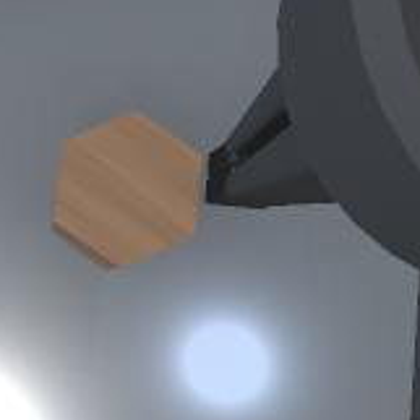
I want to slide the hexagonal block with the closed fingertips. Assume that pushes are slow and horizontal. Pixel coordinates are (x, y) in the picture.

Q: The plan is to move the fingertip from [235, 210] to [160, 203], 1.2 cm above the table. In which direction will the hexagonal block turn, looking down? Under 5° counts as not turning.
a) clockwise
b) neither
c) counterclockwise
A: b
